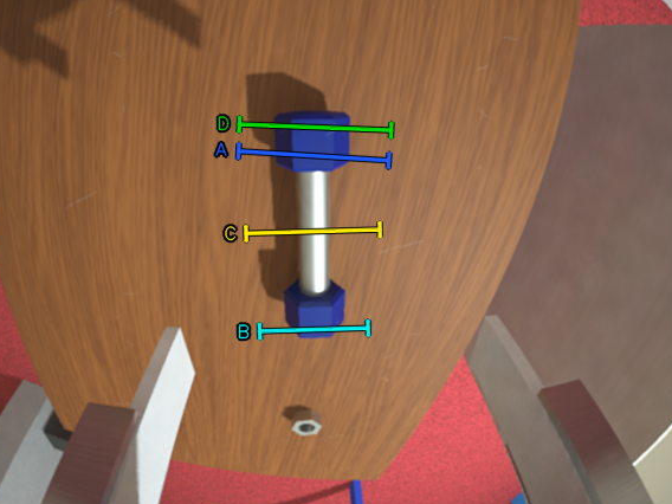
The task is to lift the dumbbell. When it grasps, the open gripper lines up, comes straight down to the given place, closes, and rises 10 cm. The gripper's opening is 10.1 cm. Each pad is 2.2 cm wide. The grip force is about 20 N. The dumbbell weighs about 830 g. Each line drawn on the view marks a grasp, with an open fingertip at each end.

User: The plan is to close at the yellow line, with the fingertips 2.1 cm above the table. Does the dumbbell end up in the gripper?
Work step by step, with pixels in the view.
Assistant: Open fingertips: [246, 233] and [379, 229]
Way in: clear.
The fingers overlap it by 1.3 cm from their tips.
Width at the pads: 2.3 cm
Once gripped, the pads press on it head-on.
Weight: about 830 g
Center of mass: [313, 231], 0.1 cm horizontally from the middle of where it's gripped
The pads can hold that.
Answer: Yes
